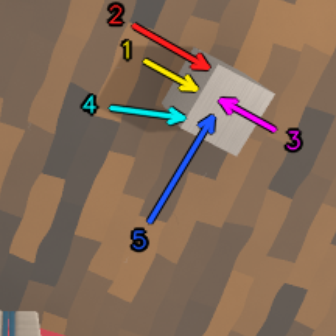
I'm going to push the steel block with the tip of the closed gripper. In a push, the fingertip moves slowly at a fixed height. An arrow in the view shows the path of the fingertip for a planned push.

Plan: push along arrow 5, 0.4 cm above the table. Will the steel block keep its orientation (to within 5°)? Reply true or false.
false
